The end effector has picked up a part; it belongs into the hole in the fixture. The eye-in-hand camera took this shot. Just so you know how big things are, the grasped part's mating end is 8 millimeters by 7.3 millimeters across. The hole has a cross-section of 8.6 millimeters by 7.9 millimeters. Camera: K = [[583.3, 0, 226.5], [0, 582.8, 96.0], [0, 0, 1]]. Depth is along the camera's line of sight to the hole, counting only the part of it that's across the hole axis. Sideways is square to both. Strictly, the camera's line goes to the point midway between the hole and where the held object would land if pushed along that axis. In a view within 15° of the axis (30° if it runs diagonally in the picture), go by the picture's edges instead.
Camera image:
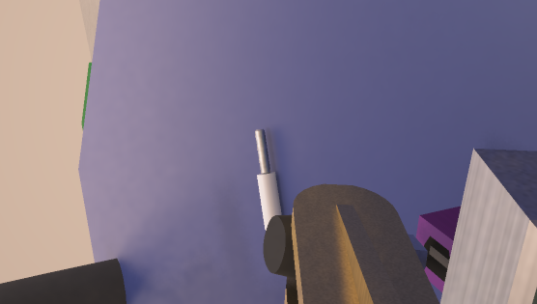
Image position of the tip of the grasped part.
x=415, y=258
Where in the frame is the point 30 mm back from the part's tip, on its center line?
x=279, y=244
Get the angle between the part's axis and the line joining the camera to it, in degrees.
54 degrees
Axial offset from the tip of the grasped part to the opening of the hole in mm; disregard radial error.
10.1 mm
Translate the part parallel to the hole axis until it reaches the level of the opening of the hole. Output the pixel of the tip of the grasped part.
x=454, y=247
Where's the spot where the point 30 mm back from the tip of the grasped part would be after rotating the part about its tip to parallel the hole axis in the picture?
x=283, y=291
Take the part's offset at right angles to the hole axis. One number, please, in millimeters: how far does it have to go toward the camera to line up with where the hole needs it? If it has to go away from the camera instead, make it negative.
-6.7 mm
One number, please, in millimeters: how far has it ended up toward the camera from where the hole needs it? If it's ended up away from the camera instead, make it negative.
+6.7 mm
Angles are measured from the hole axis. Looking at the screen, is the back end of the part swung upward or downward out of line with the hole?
upward
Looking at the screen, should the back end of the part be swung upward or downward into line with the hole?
downward
